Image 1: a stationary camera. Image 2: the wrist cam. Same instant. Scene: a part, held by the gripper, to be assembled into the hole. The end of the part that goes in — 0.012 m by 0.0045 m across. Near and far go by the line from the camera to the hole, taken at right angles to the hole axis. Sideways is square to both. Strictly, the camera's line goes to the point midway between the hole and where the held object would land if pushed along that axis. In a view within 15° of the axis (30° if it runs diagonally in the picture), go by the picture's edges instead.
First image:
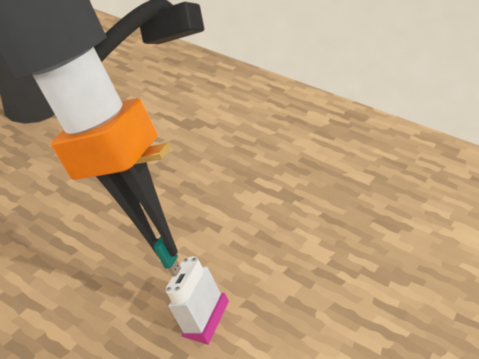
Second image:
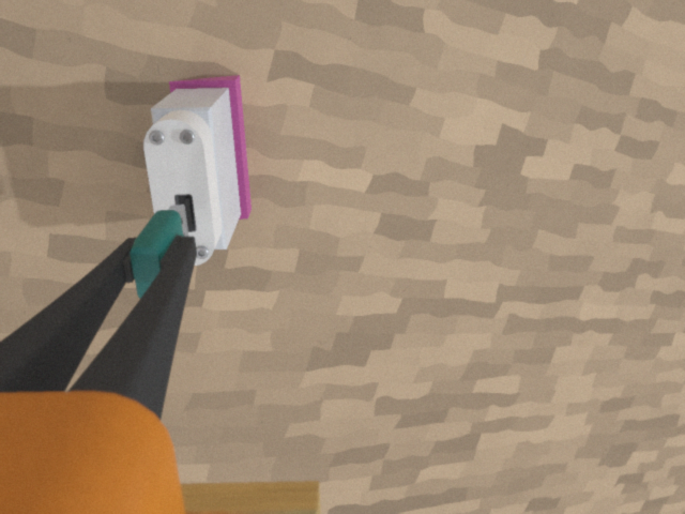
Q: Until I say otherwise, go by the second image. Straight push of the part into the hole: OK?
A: Yes. It's lined up and straight, so push it straight in.
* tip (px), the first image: (176, 272)
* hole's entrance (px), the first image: (180, 278)
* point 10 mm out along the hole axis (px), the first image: (175, 270)
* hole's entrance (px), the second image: (185, 213)
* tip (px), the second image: (180, 222)
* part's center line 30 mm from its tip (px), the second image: (154, 262)
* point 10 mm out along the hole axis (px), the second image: (178, 224)
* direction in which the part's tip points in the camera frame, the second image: [0.00, -0.41, 0.91]
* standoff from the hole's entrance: 7.7 mm
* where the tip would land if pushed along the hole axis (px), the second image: (185, 213)
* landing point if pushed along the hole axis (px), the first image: (180, 278)
